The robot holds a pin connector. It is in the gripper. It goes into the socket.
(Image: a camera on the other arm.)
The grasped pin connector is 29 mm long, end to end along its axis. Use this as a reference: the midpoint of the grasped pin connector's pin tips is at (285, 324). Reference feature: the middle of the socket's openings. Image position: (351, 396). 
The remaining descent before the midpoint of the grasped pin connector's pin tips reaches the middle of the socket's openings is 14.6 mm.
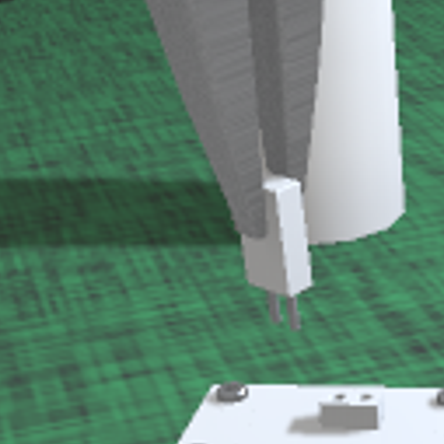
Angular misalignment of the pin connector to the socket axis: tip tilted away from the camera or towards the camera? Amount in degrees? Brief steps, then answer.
If it were straight, the pin connector would be seen about 66° from end-on
It's seen about 63° from end-on
Its back end leans 66 - 63 = 3° towards the camera, so its tip points away from the camera
So: Away, 3°
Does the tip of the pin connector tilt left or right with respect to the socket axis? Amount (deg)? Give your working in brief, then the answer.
Tip at (285, 324)
20 mm back along its center line: (272, 227)
If it were straight, that would be at (274, 225)
The difference has a component of 2.5 px left
At about 5.46 px/mm, that's 2.5 / 5.46 = 0.5 mm
Its back end leans asin(0.5 / 20) = 1° that way, so its tip points right
So: Right, 1°
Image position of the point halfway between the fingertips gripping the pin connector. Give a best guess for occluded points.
(272, 228)
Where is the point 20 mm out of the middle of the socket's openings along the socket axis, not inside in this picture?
(342, 301)
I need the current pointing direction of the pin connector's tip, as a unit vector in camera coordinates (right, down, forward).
[0.06, 0.83, 0.55]
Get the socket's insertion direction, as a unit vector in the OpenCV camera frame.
[0.05, 0.86, 0.50]
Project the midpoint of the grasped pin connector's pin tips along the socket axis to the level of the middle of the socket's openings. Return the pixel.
(292, 393)
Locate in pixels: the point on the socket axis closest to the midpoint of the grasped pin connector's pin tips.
(345, 327)
